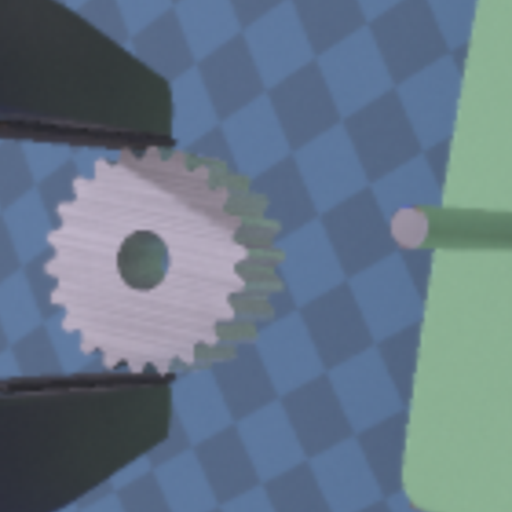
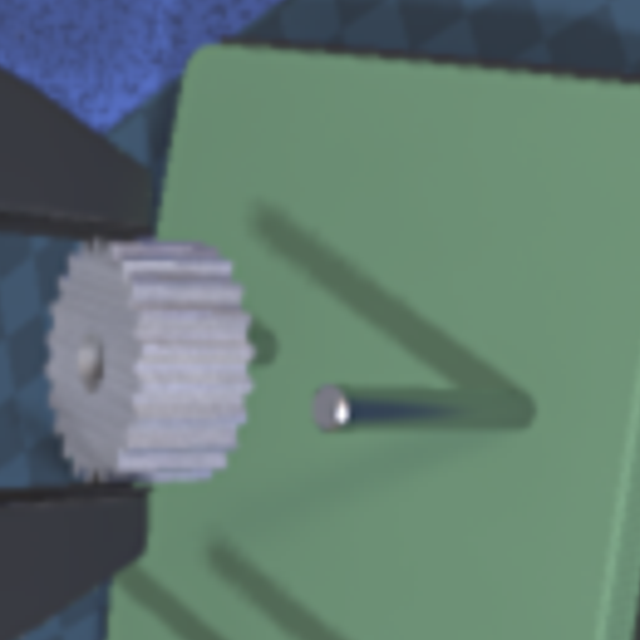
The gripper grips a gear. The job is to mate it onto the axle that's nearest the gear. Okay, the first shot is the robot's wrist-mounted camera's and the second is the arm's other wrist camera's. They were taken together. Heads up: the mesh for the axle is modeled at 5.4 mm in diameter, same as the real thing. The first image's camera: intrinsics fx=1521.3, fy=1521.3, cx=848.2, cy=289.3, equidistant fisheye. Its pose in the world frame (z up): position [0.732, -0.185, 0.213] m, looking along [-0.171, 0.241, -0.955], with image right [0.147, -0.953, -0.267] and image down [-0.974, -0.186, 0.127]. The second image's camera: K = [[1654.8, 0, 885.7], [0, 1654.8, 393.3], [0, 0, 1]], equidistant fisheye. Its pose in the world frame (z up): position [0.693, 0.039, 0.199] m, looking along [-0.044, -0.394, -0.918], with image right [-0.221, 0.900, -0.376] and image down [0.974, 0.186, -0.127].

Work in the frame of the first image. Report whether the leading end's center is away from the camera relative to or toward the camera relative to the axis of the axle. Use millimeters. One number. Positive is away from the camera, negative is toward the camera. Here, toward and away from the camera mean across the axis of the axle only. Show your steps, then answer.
The first image: leading end at [187, 263], axle at [406, 226]
The second image: leading end at [197, 361], axle at [326, 408]
Let g be the gap along the axis, d the offset away from the first image's camera, and s the offset downward in the first image
s ≈ 4.6 mm
In the first image it looks 23.7 mm out along the axis: 0.52 g + 0.86 d - 0.02 s = 23.7
In the second image it looks 12.8 mm out along the axis: 0.68 g - 0.73 d - 0.02 s = 12.8
Solving: g = 29.5 mm, d = 9.8 mm
Answer: 9.8
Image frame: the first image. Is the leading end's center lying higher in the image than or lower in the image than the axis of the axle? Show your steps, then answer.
Leading end at [187, 263], axle at [406, 226]
Gap along the axis ≈ 29.7 mm
Pushed straight on, it lands at [337, 263]
Its miss has a component of 38.0 px down in the image
Scale that way ≈ 8.23 px/mm
Offset = 38.0 / 8.23 = 4.6 mm
Answer: lower
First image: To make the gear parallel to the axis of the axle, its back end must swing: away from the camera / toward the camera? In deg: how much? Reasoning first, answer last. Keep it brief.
If it were straight, the gear would be seen about 39° from end-on
It's seen about 24° from end-on
Its back end leans 39 - 24 = 15° toward the camera, so its leading end points away from the camera
Answer: 15° away
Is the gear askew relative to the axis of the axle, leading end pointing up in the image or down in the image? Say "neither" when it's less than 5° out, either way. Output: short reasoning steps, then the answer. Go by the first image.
Leading end at [187, 263]
10 mm back along its center line: [148, 260]
If it were straight, that would be at [127, 263]
The difference has a component of 2.9 px up in the image
At about 9.96 px/mm, that's 2.9 / 9.96 = 0.3 mm
Its back end leans asin(0.3 / 10) = 2° that way, so its leading end points down in the image
Answer: neither
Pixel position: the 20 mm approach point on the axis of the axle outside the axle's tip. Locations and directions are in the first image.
[313, 222]
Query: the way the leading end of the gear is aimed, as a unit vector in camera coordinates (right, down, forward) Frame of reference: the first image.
[-0.02, 0.01, 1.00]
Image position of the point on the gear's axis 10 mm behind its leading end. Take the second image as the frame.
[104, 361]
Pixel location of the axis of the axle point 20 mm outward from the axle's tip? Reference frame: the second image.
[199, 406]
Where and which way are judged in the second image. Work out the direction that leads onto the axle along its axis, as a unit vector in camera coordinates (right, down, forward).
[0.40, 0.02, 0.92]
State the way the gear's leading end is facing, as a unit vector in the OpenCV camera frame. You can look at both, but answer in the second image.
[0.63, -0.01, 0.78]
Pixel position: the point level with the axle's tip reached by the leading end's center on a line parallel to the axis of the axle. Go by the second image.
[392, 369]
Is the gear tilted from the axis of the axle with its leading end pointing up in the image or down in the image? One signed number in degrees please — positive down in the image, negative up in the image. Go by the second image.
-2
